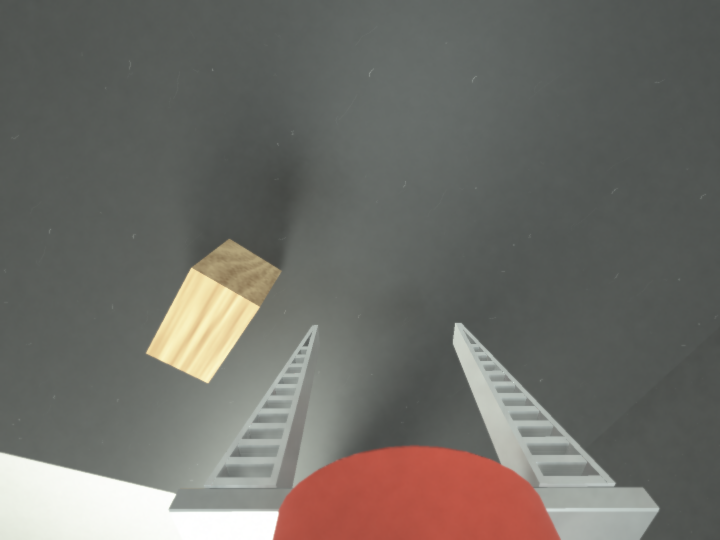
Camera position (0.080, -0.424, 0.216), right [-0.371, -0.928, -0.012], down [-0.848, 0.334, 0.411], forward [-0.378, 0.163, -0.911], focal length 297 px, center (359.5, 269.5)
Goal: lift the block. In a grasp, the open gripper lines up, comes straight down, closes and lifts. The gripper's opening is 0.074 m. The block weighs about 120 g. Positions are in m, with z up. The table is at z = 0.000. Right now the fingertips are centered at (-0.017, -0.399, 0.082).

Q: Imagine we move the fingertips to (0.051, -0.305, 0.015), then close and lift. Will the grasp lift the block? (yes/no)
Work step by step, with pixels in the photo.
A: Open fingertips: (173, 244) and (275, 242)
Their height above the table: 0.015 m
Way in: clear.
The fingers overlap it by 0.040 m from their tips.
They meet a corner or a slope.
That's too steep for friction to hold.
Answer: no

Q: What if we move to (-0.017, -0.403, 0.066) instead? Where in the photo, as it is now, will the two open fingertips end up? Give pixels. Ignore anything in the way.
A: (329, 317) and (453, 315)

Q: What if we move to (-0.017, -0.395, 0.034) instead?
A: (322, 295) and (428, 293)

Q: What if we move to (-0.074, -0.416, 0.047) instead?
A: (380, 358) and (484, 357)

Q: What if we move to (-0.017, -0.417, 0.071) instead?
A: (350, 314) and (480, 312)
